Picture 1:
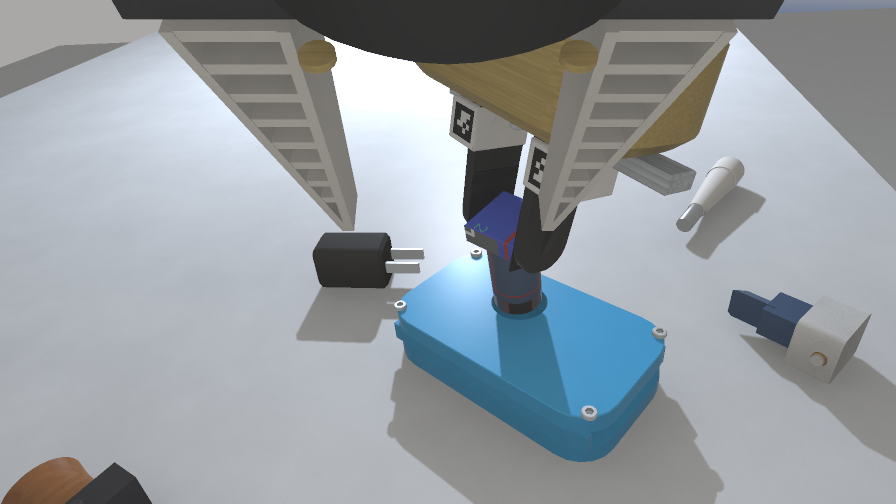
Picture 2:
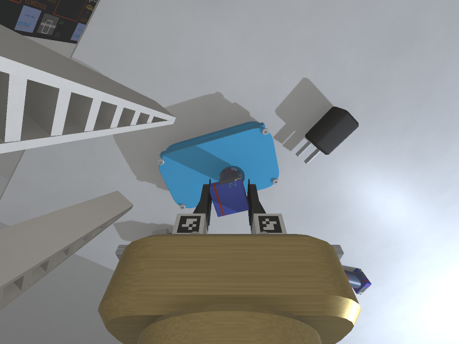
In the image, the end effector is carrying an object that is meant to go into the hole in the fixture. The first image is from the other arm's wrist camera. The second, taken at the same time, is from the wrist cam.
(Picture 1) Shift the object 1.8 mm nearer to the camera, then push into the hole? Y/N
No. That move goes the wrong way. Swing the object's back end 4° to the right and 10° further from the camera, pivoting on its tip. Shift the object 1.8 mm further from the camera. Then push it straight in.
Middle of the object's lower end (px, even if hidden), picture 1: (518, 298)
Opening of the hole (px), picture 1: (519, 301)
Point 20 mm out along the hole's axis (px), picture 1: (518, 263)
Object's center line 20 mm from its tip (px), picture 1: (514, 266)
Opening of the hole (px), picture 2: (231, 177)
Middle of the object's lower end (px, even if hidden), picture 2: (230, 177)
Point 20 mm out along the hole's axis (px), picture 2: (233, 188)
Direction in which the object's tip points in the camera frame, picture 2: [0.03, -0.32, 0.95]
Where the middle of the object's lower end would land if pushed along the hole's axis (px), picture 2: (230, 176)
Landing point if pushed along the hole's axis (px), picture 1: (518, 304)
